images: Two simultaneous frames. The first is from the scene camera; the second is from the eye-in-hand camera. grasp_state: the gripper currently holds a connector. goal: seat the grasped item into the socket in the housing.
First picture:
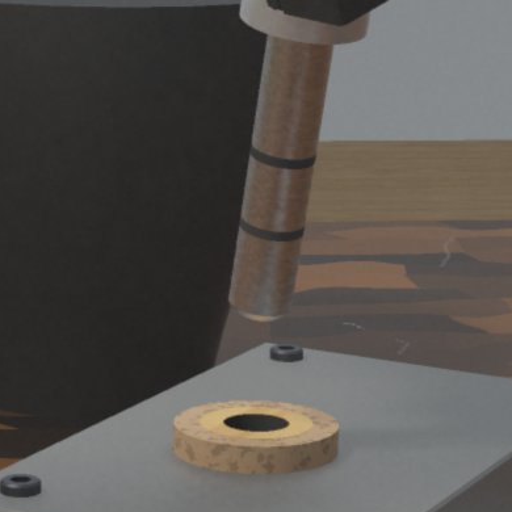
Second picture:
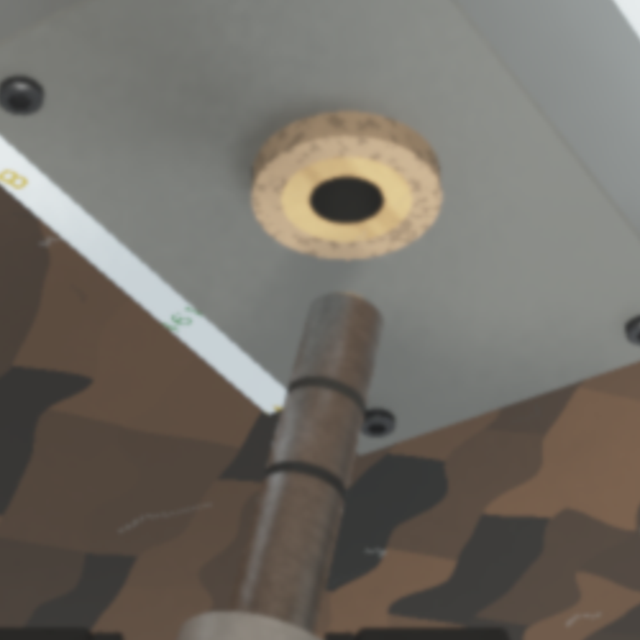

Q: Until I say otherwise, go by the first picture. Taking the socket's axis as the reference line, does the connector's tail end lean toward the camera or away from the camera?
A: Toward
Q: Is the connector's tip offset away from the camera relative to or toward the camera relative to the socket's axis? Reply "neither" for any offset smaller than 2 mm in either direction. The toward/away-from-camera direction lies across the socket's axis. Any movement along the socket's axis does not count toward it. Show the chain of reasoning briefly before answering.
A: The first picture: tip at [258, 311], socket at [256, 423]
The second picture: tip at [348, 308], socket at [346, 200]
Let g be the gap along the axis, d the offset away from the first picture's camera, and s the offset to the right in the first picture
s ≈ -0.1 mm
In the first picture it looks 11.1 mm out along the axis: 0.96 g + 0.28 d = 11.1
In the second picture it looks 0.0 mm across the axis (right is positive): 0.83 d - 0.55 s = 0.0
Solving: g = 11.6 mm, d = -0.1 mm
Answer: neither
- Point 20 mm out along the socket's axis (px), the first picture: [261, 228]
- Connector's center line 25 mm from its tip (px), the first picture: [295, 73]
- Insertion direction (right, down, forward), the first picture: [-0.03, 0.95, 0.31]
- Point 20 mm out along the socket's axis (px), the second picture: [350, 396]
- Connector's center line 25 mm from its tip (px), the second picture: [279, 589]
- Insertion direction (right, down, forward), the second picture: [0.00, -0.67, 0.74]
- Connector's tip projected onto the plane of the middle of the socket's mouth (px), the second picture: [346, 199]
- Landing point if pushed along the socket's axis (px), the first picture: [255, 423]
